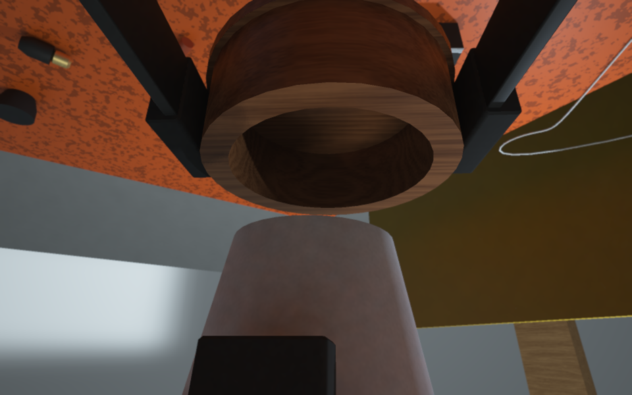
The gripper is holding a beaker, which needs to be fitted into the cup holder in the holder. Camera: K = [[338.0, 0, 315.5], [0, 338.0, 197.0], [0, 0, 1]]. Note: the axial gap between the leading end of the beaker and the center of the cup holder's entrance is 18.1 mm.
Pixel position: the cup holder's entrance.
(329, 171)
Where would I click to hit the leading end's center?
(313, 245)
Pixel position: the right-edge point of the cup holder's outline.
(429, 170)
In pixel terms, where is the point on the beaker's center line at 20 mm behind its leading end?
(311, 327)
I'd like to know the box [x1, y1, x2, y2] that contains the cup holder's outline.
[229, 107, 432, 207]
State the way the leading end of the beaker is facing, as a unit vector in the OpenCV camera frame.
[0.02, -0.90, 0.43]
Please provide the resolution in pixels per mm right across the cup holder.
3.8
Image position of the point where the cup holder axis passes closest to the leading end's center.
(330, 237)
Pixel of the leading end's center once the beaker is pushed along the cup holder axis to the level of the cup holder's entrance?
(313, 182)
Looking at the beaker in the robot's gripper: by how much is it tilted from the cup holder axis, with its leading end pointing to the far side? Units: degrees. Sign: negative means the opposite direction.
2
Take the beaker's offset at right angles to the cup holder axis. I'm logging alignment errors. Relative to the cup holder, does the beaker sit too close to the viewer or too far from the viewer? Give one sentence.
It sits too far from the viewer.
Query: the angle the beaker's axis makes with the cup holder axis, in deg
2 degrees
